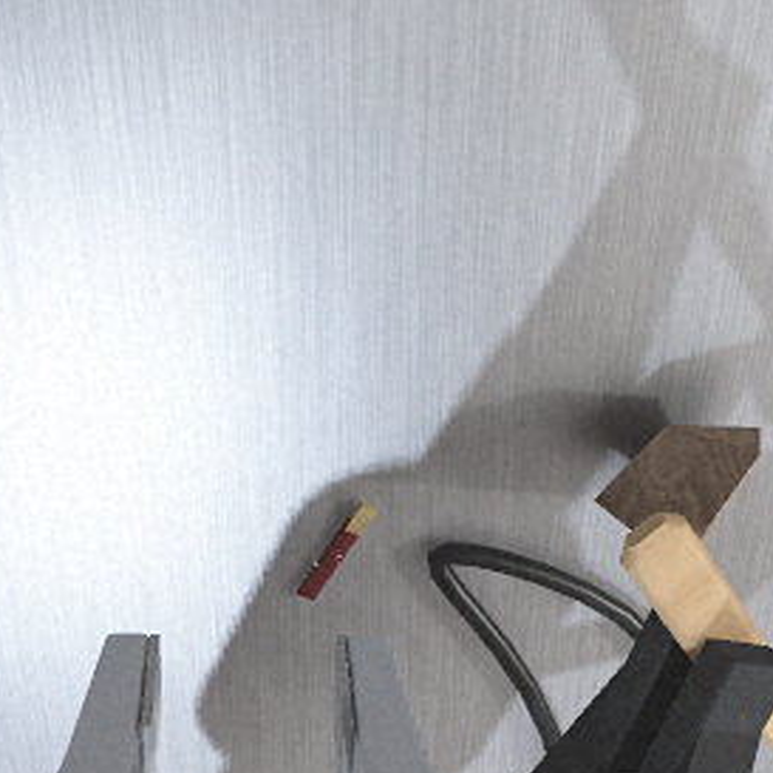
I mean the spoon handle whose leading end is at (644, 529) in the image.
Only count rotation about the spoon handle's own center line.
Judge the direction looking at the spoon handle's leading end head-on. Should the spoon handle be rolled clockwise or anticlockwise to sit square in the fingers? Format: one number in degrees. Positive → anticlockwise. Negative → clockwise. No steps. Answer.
7.1

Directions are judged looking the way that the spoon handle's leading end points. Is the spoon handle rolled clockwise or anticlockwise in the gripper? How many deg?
Anticlockwise, 7.1°
